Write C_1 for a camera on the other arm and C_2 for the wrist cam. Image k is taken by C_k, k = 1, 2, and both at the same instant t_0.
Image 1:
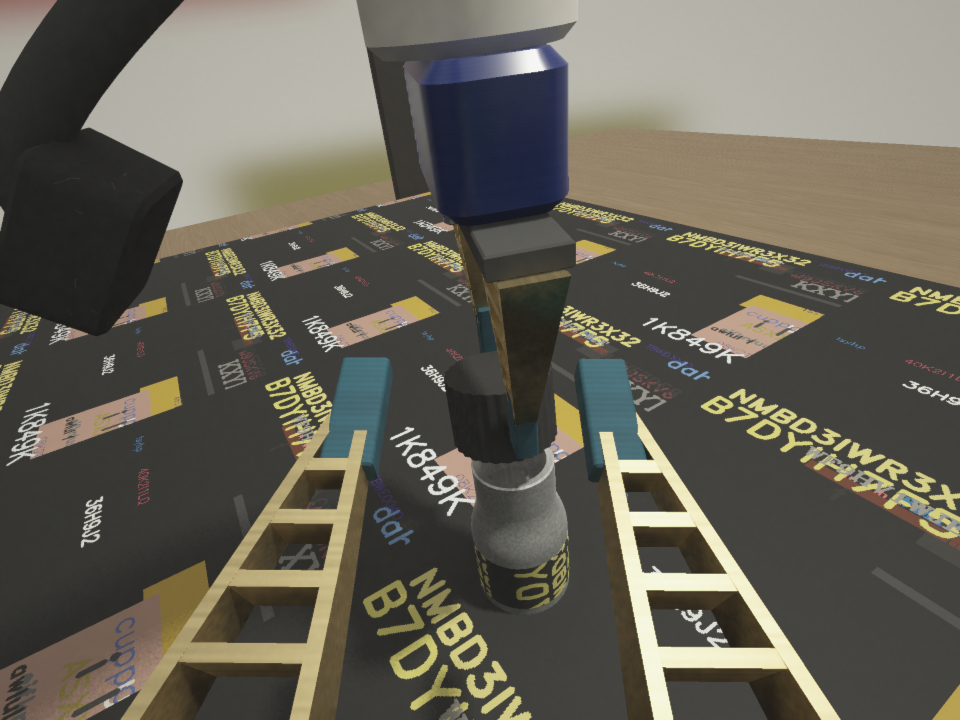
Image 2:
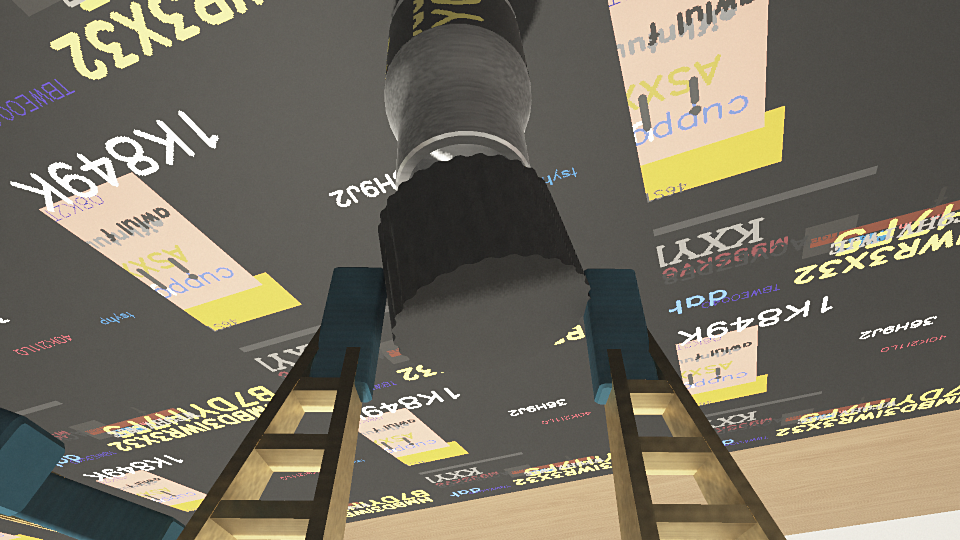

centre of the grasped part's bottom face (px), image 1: x=505, y=433
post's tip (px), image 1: x=512, y=458
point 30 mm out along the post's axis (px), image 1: x=505, y=393
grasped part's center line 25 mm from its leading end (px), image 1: x=497, y=371
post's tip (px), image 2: x=464, y=189
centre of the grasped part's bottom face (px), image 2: x=466, y=223
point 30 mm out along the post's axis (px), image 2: x=471, y=293
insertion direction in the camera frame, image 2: [-0.06, -0.77, 0.63]
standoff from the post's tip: 13 mm
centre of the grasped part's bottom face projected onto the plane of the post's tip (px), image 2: x=464, y=183
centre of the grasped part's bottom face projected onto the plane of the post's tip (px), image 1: x=508, y=459
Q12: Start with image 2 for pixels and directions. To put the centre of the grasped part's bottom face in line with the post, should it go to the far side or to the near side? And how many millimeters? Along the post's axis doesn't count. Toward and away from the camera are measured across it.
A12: far side, 2 mm
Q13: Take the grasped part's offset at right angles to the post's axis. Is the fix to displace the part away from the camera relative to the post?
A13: Yes
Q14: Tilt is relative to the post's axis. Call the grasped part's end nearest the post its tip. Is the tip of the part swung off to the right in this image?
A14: No.
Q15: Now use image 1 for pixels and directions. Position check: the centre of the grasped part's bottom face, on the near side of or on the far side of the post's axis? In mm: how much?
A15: 0 mm
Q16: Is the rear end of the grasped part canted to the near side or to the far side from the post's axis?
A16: far side
